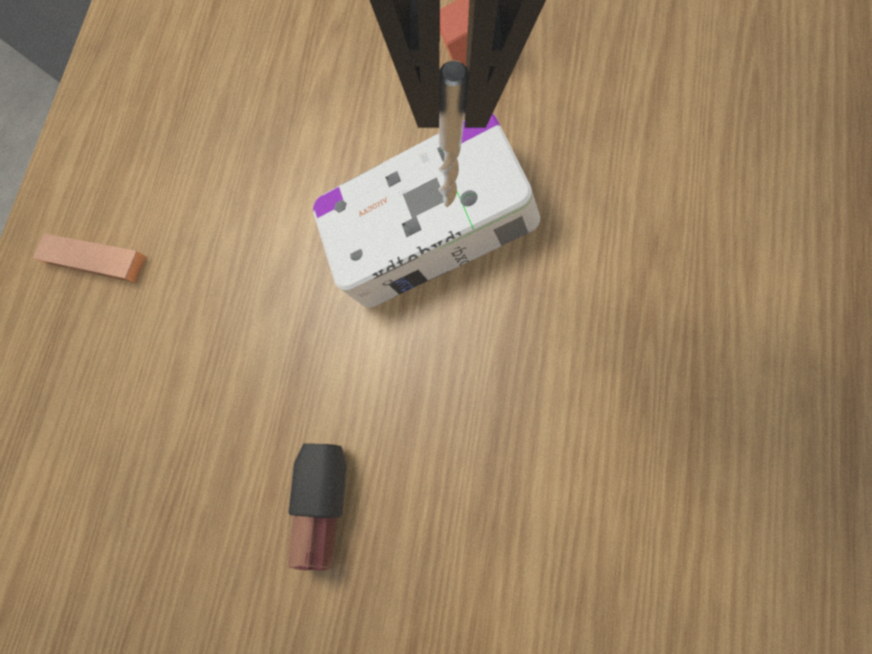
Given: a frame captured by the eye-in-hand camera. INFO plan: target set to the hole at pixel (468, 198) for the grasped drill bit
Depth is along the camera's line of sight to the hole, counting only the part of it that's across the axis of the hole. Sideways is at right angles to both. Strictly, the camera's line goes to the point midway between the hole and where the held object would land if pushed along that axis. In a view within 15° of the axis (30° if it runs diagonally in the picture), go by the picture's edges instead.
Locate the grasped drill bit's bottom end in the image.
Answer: [447, 198]

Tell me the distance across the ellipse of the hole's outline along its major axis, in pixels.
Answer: 19

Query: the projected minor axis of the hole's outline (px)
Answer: 16

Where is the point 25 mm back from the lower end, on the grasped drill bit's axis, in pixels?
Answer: [449, 155]

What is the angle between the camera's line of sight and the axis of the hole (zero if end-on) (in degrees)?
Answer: 33

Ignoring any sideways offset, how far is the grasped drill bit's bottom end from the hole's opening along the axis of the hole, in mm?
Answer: 24 mm

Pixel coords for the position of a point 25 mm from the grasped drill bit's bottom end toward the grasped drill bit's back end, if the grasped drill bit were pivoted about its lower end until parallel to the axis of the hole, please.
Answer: [415, 145]

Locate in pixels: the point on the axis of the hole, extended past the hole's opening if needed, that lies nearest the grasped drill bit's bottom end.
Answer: [446, 156]

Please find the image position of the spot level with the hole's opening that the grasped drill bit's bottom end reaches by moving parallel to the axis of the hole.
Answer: [469, 236]

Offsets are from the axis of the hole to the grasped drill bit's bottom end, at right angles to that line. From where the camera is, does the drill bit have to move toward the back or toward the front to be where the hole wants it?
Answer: back

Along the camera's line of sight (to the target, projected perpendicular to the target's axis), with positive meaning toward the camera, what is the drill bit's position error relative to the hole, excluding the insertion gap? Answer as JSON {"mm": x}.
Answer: {"mm": 12}

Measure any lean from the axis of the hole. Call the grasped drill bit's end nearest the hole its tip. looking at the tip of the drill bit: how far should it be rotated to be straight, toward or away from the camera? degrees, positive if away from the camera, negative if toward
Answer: -15°

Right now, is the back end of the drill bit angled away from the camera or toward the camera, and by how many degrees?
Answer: Toward the camera, 15 degrees

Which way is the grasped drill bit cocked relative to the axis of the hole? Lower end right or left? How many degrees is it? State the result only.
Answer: 13 degrees left
